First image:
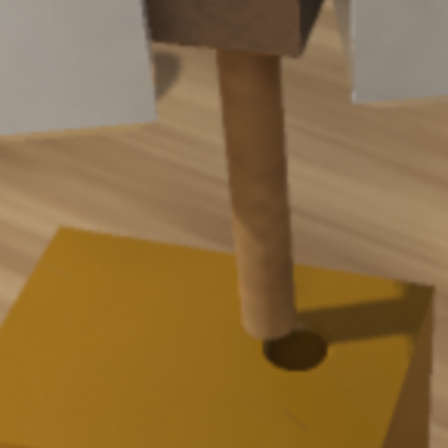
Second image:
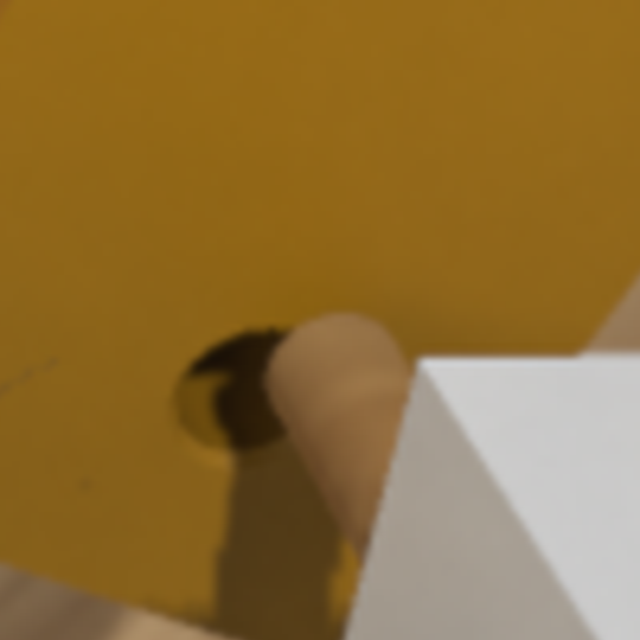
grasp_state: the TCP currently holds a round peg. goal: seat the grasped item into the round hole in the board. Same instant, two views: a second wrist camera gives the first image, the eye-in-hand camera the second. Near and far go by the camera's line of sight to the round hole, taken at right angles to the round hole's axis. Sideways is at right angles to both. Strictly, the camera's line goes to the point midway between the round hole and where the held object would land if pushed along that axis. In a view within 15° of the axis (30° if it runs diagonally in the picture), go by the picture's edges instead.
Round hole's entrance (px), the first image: (297, 346)
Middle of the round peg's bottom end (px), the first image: (270, 324)
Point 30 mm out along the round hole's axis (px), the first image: (278, 30)
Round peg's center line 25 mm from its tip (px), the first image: (249, 67)
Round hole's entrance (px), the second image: (252, 399)
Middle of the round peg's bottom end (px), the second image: (327, 364)
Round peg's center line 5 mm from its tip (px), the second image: (373, 442)
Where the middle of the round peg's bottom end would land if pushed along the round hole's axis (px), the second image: (318, 348)
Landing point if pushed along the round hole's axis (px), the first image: (270, 333)

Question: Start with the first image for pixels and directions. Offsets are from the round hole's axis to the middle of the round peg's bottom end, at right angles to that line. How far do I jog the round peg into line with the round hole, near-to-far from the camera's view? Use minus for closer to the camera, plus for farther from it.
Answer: -1.8 mm

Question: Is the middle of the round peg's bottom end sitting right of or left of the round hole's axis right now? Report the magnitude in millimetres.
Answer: Left, 2.2 mm

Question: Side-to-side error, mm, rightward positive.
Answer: -2.2 mm
